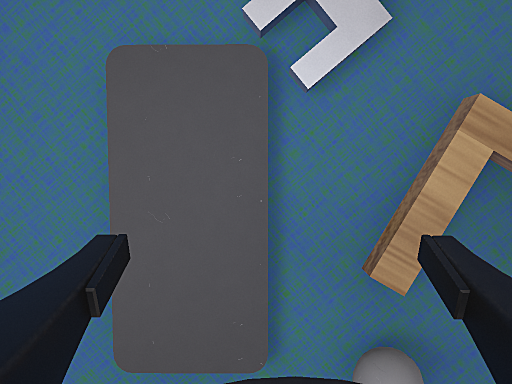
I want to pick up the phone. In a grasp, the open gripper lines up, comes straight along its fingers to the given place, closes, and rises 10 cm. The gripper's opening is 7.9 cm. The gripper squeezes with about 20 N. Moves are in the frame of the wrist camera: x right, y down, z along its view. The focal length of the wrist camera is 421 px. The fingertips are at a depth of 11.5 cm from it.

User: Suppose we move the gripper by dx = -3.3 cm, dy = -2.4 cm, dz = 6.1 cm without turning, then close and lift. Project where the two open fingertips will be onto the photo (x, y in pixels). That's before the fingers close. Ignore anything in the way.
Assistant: (93, 170) and (281, 170)

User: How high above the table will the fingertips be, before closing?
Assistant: 1.9 cm

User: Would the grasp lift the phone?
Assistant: No.
